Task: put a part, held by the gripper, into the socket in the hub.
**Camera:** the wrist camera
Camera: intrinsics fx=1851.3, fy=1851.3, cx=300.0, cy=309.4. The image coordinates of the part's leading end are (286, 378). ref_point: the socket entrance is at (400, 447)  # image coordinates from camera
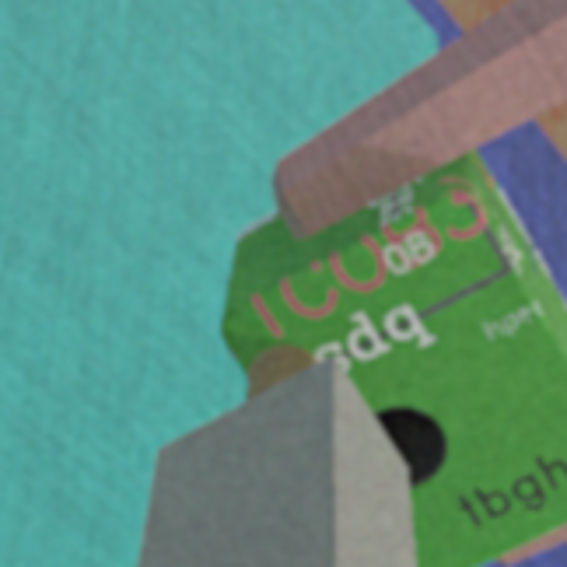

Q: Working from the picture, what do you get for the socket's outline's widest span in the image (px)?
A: 88 px
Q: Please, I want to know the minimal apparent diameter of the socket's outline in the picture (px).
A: 77 px
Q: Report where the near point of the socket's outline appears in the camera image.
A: (402, 408)
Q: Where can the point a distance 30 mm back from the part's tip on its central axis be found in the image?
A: (279, 532)
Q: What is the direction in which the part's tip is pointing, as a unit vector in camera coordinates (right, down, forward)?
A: [0.01, -0.40, 0.92]
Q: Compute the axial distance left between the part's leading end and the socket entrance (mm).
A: 0.2 mm
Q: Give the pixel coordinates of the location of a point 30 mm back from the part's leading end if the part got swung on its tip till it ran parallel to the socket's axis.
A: (271, 531)
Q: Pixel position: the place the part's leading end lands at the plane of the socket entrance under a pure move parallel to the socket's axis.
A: (286, 377)
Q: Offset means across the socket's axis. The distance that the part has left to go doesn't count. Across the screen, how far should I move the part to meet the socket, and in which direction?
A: 11.8 mm to the right
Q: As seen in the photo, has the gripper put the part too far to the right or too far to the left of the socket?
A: It has put it too far to the left.
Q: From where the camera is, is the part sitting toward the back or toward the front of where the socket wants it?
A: front
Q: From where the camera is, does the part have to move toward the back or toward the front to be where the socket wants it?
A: back
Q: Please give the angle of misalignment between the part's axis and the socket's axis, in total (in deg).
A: 1°
